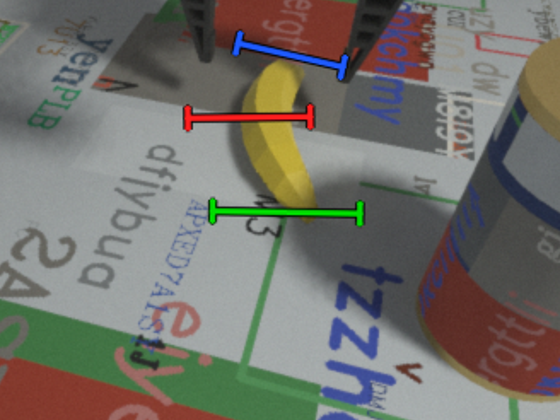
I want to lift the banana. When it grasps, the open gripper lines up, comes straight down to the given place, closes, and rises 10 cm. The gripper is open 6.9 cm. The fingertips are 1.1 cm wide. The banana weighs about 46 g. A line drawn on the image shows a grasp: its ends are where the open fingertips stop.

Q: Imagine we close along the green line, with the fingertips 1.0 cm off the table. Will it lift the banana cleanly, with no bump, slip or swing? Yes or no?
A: No
